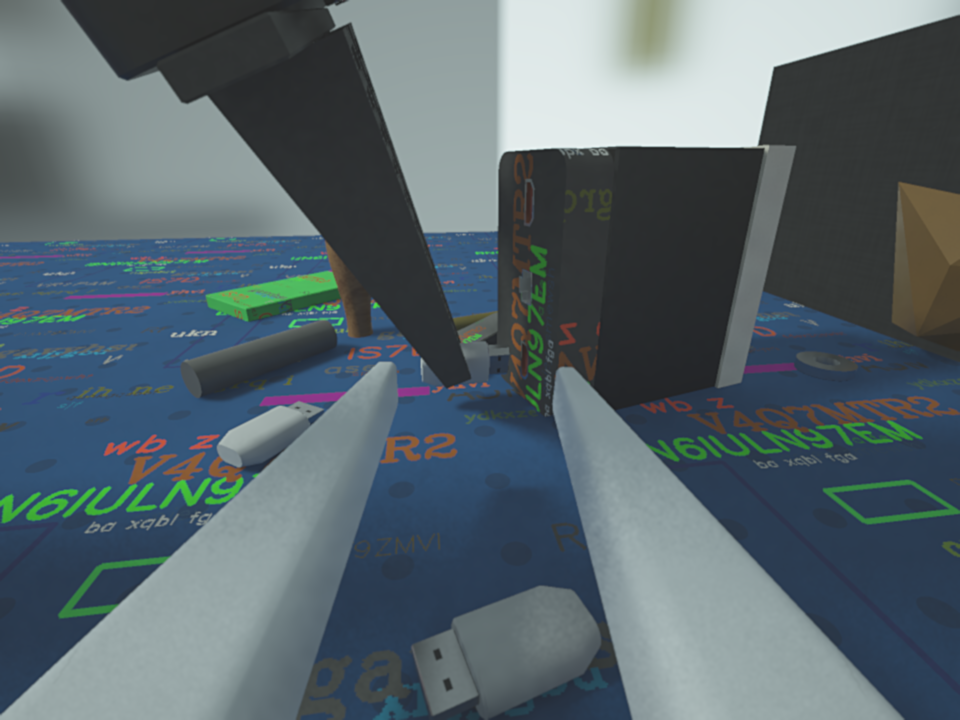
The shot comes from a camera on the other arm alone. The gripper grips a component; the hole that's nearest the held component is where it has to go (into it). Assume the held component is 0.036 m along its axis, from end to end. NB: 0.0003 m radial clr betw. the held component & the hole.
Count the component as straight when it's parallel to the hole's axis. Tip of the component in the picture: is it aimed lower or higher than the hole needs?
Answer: lower

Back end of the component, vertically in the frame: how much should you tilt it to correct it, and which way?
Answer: 5.1°, down

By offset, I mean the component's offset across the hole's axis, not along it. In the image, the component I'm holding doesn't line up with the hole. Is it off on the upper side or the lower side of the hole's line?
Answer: upper

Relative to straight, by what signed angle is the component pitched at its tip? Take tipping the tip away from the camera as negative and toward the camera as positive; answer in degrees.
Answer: +10.4°

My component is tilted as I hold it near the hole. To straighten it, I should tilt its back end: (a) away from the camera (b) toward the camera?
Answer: b

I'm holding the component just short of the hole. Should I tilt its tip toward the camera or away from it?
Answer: Away from the camera.
